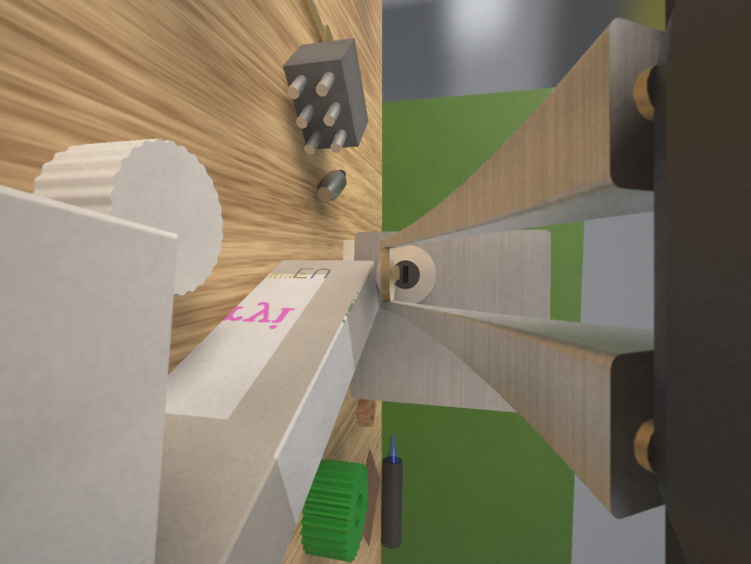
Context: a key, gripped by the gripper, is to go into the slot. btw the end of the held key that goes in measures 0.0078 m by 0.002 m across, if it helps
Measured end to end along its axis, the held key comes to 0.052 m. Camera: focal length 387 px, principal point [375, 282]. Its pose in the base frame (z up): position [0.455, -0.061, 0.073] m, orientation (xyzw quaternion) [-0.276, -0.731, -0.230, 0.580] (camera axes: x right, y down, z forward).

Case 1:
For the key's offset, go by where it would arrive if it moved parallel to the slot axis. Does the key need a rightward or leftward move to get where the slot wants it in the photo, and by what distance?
Rightward, 3.1 mm

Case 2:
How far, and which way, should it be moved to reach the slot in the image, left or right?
3.1 mm right

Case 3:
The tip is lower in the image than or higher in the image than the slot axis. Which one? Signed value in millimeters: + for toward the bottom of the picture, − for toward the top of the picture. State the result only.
+0.1

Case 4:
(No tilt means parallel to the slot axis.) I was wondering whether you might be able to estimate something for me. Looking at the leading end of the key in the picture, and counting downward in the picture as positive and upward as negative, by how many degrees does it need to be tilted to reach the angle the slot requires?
+3°

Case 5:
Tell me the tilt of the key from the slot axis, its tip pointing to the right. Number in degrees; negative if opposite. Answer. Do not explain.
-5

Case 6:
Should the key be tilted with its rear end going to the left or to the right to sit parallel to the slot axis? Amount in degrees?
left, 5 degrees

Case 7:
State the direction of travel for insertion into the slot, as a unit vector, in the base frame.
[-0.72, 0.70, 0.00]

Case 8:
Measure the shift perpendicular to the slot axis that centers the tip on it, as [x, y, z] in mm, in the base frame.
[-0.1, -0.1, 3.1]
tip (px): [397, 274]
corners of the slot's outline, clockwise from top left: [402, 265], [408, 265], [408, 283], [402, 283]
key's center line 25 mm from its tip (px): [392, 274]
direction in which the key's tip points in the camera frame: [0.14, -0.02, 0.99]
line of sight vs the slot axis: 9 degrees

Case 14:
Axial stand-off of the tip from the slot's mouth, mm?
Hard to tell from nearly end-on: about 0 to 13 mm. A look from the side would help.
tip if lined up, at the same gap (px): [404, 274]
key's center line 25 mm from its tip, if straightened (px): [387, 270]
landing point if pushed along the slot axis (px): [399, 275]
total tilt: 6 degrees
